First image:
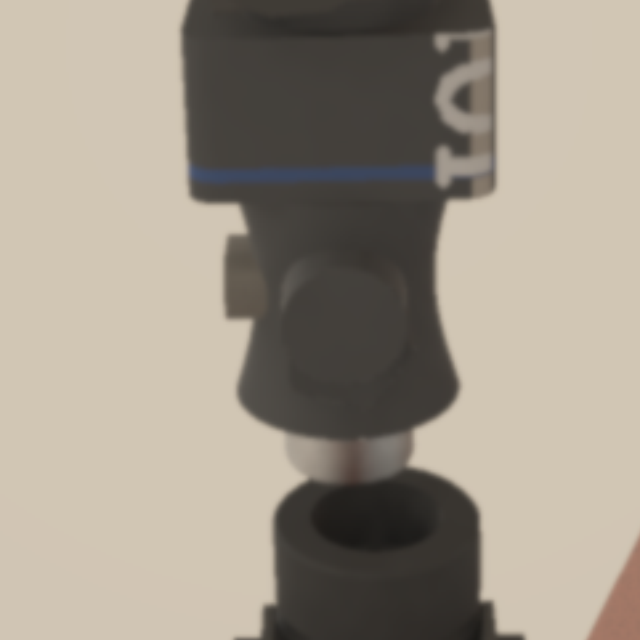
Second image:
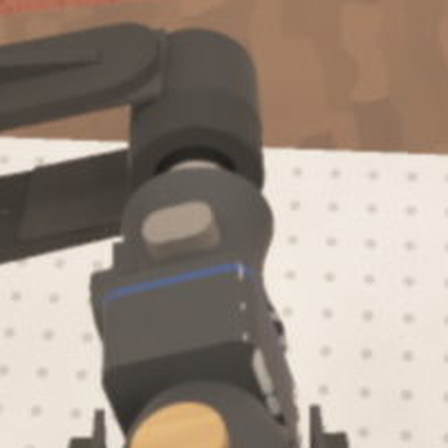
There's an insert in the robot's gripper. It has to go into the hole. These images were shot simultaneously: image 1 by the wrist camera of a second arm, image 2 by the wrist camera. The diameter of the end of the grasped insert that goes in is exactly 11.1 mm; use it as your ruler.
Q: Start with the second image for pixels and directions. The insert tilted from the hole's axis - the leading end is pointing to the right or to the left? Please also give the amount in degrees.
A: 1° left
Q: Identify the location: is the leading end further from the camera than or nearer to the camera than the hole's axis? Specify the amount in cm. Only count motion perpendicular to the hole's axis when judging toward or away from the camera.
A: 0.22 cm nearer
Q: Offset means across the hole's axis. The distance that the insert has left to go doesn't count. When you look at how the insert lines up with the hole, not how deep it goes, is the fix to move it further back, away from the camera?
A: Yes
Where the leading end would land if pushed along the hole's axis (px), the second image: [196, 166]
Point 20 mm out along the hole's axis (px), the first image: [371, 303]
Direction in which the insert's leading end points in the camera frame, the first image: [0.03, 0.95, 0.30]
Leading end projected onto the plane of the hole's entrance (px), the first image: [351, 511]
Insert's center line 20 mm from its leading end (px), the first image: [344, 235]
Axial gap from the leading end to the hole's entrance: 0.57 cm
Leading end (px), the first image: [349, 452]
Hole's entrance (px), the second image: [196, 180]
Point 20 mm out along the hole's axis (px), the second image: [198, 285]
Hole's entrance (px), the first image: [376, 515]
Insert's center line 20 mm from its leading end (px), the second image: [200, 304]
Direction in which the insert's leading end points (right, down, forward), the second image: [0.00, -0.51, 0.86]
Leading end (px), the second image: [196, 194]
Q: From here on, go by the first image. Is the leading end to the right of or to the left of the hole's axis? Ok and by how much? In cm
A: 0.21 cm left
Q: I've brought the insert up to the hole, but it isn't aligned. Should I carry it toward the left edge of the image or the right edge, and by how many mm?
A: The right edge, 2.1 mm
